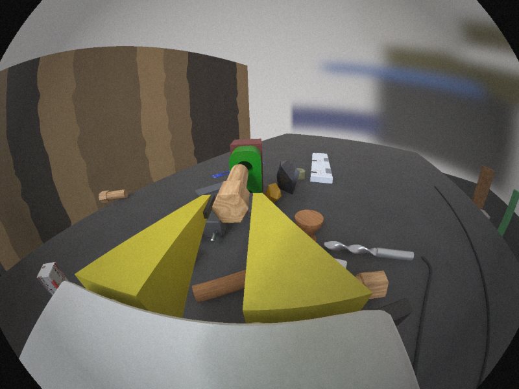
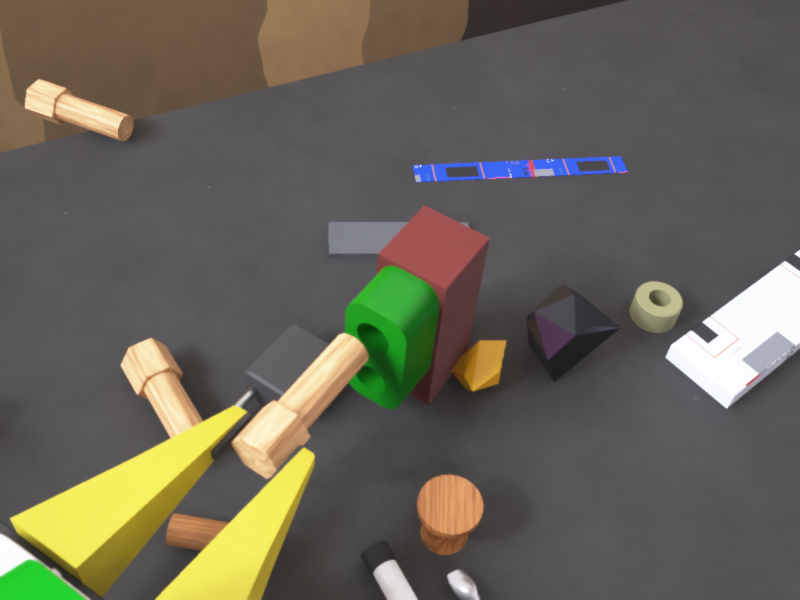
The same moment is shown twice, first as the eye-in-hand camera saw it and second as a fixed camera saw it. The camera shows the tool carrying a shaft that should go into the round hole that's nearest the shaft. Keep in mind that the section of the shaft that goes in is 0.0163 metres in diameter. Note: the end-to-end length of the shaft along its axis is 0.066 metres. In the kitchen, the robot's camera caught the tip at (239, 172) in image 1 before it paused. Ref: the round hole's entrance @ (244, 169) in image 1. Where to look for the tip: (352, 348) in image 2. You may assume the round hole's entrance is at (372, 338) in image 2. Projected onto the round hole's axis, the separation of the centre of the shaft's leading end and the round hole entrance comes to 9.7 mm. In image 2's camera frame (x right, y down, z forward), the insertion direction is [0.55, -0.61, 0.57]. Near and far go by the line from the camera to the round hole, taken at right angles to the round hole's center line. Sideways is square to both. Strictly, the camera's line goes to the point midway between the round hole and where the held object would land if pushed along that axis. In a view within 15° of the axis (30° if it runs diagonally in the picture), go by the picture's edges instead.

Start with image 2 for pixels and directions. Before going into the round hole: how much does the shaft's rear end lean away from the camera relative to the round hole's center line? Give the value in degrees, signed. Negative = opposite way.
0
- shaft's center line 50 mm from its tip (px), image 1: (232, 197)
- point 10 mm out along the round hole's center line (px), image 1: (243, 172)
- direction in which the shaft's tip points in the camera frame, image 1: [-0.01, -0.44, 0.90]
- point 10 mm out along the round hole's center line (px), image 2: (359, 353)
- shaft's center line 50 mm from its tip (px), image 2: (279, 430)
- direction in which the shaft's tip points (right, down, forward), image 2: [0.55, -0.61, 0.57]
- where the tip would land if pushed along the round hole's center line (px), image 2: (365, 334)
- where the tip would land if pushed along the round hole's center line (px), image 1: (240, 169)

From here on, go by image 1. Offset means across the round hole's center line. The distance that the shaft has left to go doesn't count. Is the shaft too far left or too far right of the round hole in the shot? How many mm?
Left, 3.7 mm

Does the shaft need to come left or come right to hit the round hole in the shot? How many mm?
Right, 3.7 mm
